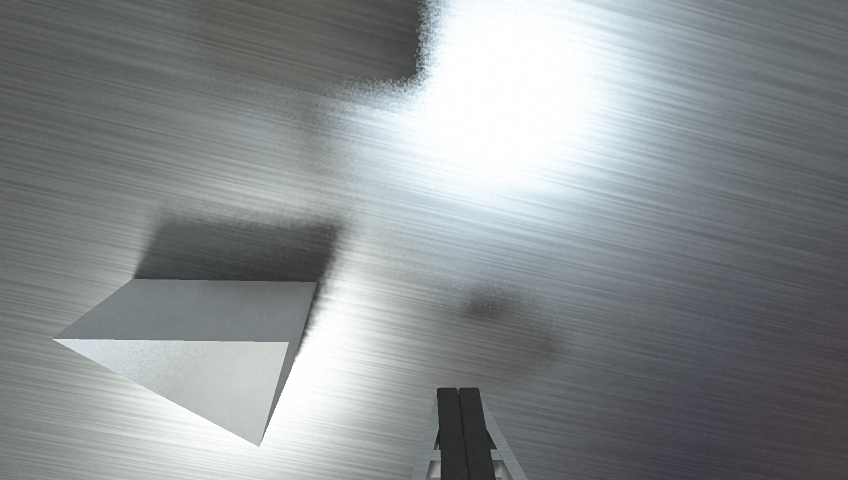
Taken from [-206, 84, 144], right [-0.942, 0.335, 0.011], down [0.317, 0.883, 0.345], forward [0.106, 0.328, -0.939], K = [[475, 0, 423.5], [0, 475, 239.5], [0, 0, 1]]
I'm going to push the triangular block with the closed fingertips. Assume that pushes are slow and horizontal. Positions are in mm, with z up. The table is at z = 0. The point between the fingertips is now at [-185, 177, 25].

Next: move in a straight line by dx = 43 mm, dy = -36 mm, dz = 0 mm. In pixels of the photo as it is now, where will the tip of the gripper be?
[277, 341]

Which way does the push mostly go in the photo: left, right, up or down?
left

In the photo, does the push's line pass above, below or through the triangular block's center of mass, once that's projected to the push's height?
Above it

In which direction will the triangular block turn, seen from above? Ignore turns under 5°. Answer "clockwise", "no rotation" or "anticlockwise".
anticlockwise
